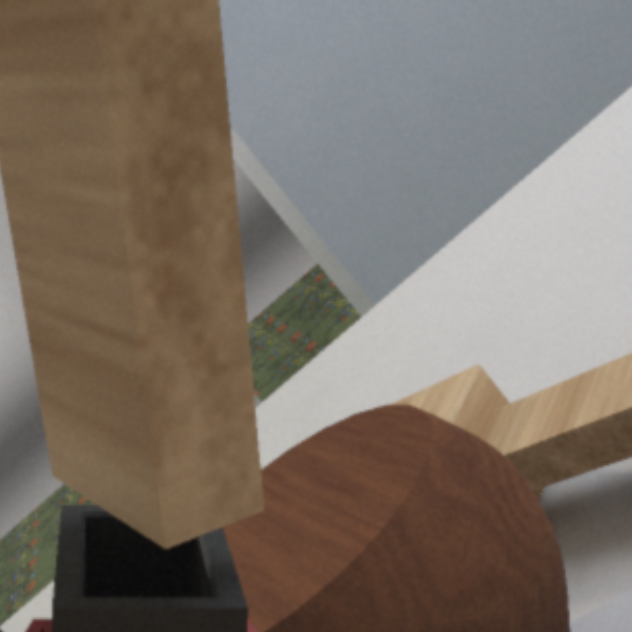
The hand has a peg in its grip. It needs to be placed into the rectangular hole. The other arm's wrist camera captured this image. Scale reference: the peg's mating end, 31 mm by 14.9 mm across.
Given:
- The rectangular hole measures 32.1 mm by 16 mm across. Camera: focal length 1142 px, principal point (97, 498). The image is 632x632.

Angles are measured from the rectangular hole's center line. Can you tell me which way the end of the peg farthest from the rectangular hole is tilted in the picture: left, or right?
Left

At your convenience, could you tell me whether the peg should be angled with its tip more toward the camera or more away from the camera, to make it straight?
Toward

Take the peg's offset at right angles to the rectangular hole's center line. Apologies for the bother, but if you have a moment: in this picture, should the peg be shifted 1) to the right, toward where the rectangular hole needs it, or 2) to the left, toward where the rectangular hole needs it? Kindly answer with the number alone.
2

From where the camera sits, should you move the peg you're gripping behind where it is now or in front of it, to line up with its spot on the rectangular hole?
In front

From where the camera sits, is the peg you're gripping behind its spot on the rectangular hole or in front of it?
Behind

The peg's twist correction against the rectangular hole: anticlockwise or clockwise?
The twist correction is clockwise.
